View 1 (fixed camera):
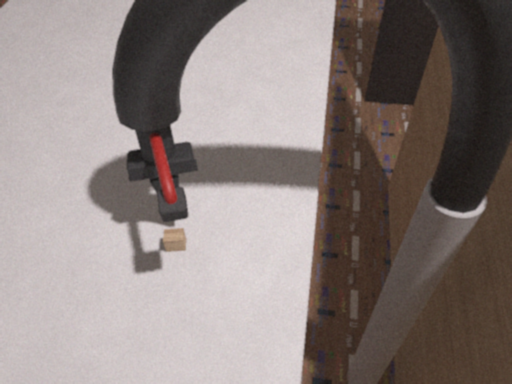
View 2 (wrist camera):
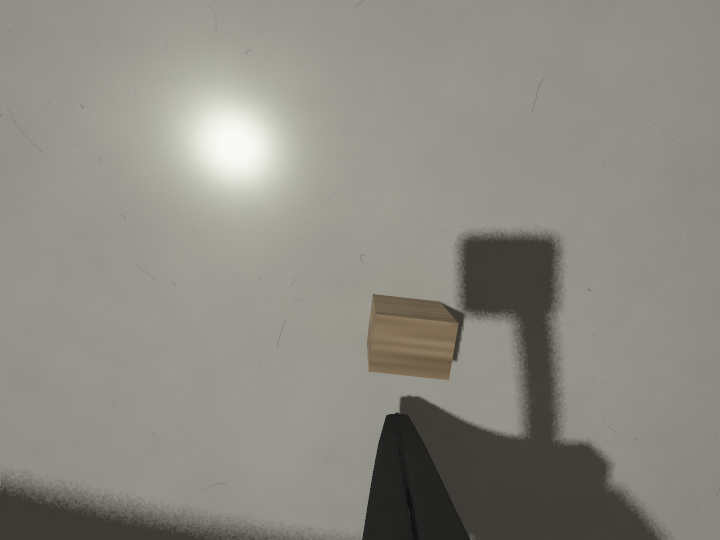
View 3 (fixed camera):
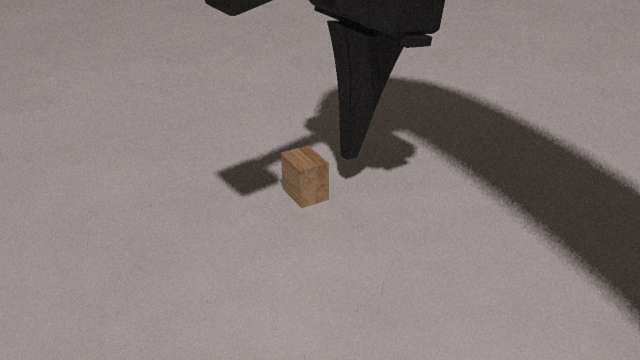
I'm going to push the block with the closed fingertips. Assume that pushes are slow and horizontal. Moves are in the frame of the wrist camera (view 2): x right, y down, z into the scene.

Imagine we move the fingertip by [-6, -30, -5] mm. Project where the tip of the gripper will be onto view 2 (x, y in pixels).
[382, 346]

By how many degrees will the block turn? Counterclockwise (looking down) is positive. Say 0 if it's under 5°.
-28

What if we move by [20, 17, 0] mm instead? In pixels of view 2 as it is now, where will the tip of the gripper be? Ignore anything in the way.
[449, 464]

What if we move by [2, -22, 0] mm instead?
[400, 364]

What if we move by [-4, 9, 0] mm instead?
[387, 443]

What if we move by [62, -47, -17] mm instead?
[585, 304]

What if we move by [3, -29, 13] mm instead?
[400, 339]
